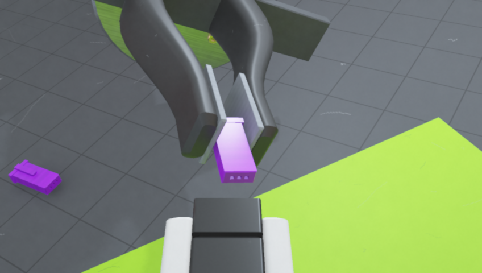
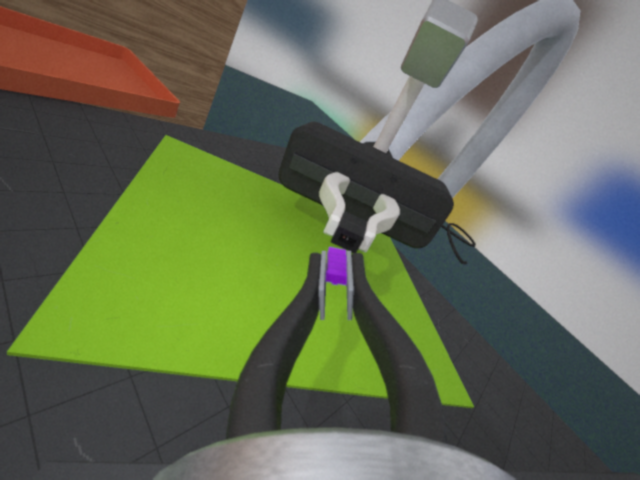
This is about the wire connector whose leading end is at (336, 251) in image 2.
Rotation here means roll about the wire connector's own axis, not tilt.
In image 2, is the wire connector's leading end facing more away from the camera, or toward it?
Away

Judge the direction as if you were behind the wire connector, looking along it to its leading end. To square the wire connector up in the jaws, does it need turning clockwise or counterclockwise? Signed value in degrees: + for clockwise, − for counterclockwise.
-13
